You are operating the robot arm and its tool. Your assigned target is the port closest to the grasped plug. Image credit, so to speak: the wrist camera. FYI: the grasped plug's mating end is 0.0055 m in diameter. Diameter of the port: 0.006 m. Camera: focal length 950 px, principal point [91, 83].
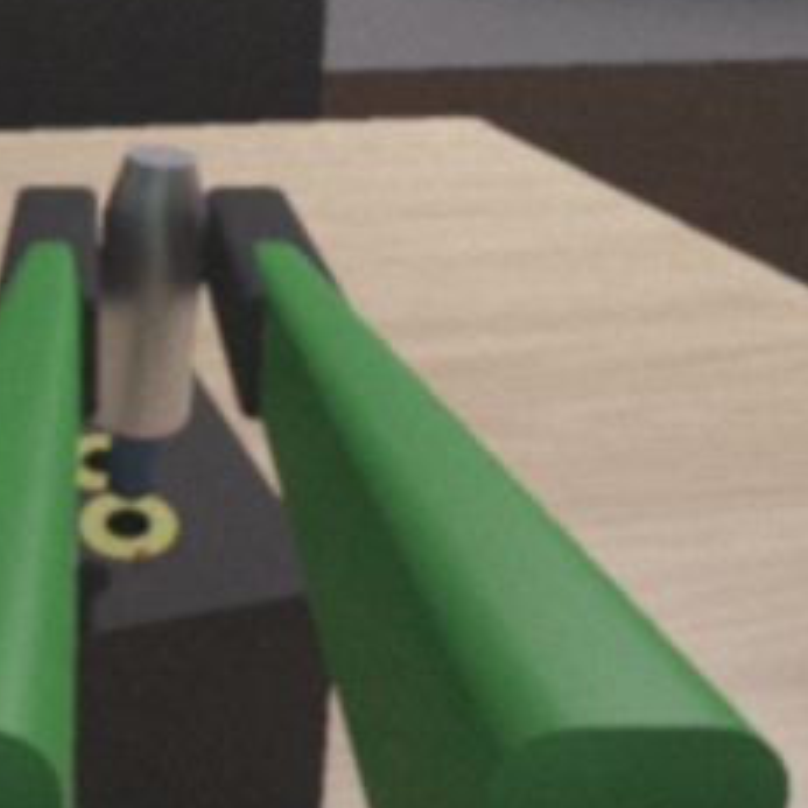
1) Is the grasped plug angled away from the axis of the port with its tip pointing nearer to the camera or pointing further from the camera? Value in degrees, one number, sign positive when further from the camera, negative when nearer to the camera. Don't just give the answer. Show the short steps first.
If it were straight, the grasped plug would be seen about 54° from end-on
It's seen about 54° from end-on
Its top leans 54 - 54 = 0°
Answer: 0

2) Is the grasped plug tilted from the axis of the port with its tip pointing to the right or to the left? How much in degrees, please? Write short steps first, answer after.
Tip at [128, 492]
30 mm back along its center line: [152, 249]
If it were straight, that would be at [130, 248]
The difference has a component of 21.3 px to the right
At about 9.26 px/mm, that's 21.3 / 9.26 = 2.3 mm
Its top leans asin(2.3 / 30) = 4° that way, so its tip points to the left
Answer: left, 4°

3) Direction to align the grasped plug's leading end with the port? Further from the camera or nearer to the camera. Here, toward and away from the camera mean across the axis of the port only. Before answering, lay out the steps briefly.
Tip at [128, 492], port at [127, 523]
Gap along the axis ≈ 7.2 mm
Pushed straight in, it lands at [127, 546]
Its miss has a component of 22.7 px nearer to the camera
Scale that way ≈ 5.76 px/mm
Offset = 22.7 / 5.76 = 3.9 mm
Answer: further

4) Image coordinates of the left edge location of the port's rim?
[103, 522]

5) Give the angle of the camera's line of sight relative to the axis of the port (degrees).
52°

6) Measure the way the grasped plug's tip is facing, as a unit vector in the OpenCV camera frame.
[-0.08, 0.97, 0.22]
